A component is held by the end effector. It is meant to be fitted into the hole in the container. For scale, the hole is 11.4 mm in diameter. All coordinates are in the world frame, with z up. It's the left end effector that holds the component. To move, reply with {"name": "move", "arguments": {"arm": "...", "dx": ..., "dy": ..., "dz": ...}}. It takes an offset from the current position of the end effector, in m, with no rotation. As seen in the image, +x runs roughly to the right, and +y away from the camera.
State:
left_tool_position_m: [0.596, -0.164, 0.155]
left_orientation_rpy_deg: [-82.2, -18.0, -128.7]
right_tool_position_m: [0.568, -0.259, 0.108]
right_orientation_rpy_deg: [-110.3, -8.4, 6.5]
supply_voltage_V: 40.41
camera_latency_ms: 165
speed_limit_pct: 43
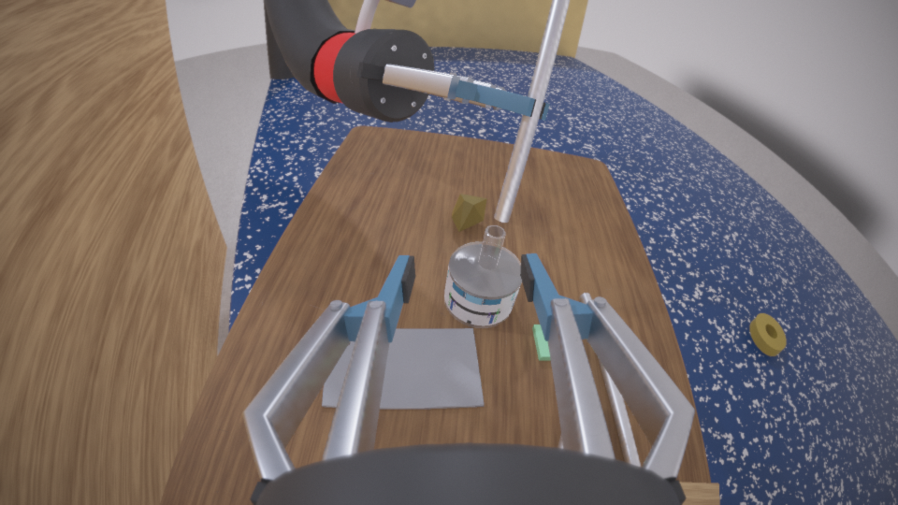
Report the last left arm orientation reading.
[-82.2, -18.0, -128.7]
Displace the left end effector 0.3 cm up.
{"name": "move", "arguments": {"arm": "left", "dx": 0.000, "dy": 0.000, "dz": 0.003}}
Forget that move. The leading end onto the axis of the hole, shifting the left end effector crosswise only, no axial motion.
{"name": "move", "arguments": {"arm": "left", "dx": -0.002, "dy": 0.002, "dz": 0.000}}
